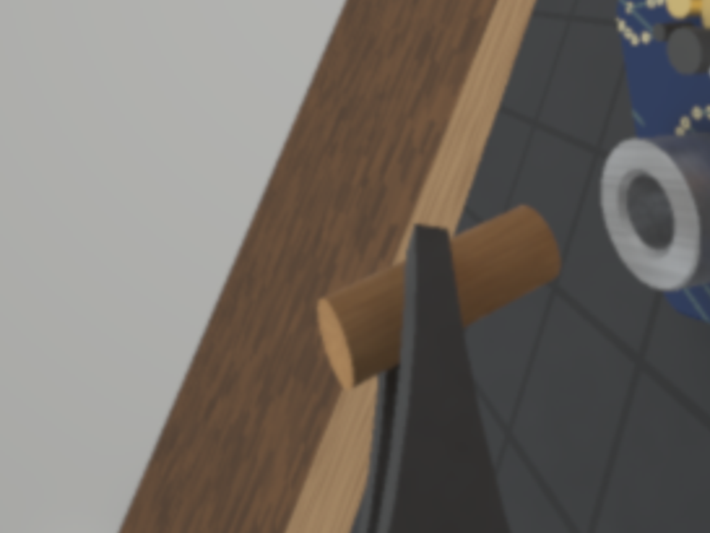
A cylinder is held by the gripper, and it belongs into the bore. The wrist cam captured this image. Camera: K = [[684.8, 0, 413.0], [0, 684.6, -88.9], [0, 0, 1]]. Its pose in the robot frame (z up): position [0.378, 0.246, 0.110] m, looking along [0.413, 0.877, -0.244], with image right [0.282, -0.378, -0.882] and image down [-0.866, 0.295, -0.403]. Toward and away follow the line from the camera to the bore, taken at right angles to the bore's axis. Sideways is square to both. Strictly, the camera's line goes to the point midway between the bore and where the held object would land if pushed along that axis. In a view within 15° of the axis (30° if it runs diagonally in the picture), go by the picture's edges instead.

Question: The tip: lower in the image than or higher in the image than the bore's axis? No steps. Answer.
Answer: lower
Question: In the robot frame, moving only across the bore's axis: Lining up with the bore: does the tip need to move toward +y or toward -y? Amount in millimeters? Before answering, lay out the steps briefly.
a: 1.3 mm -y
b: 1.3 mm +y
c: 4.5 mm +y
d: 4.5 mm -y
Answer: Move toward the bottom of the picture ≈ -1.7 mm, along [-0.91, -0.18, -0.37]
Move away from the viewer ≈ -4.9 mm, along [-0.17, 0.98, -0.07]
y: -1.7 × -0.18 + -4.9 × 0.98 = -4.5 mm
So: d
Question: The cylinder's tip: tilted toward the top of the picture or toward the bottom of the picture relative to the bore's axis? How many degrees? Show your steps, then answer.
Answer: Tip at (535, 242)
30 mm back along its center line: (369, 325)
If it were straight, that would be at (357, 271)
The difference has a component of 55.7 px toward the bottom of the picture
At about 8.05 px/mm, that's 55.7 / 8.05 = 6.9 mm
Its back end leans asin(6.9 / 30) = 13° that way, so its tip points toward the top of the picture
So: up, 13°
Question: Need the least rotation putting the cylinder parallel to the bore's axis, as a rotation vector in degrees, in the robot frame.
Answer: [-3, 13, -1]
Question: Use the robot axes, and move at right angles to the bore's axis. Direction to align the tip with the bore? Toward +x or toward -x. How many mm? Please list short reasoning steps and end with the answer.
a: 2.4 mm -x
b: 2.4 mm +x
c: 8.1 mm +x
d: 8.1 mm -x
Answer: Move toward the bottom of the picture ≈ -1.7 mm, along [-0.91, -0.18, -0.37]
Move away from the viewer ≈ -4.9 mm, along [-0.17, 0.98, -0.07]
x: -1.7 × -0.91 + -4.9 × -0.17 = 2.4 mm
So: b
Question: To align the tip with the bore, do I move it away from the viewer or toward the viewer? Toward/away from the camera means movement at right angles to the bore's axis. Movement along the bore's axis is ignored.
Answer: toward
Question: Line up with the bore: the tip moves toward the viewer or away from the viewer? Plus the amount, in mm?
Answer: toward, 4.9 mm
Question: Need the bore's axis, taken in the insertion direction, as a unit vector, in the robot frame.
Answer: [0.38, 0.00, -0.93]
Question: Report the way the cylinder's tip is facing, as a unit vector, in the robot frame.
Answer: [0.58, 0.05, -0.82]
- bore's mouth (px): (644, 212)
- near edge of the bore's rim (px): (667, 208)
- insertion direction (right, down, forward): [0.92, 0.04, 0.38]
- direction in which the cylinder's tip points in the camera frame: [0.86, -0.15, 0.49]
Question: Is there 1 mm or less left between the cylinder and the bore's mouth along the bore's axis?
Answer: no
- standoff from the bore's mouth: 18.8 mm
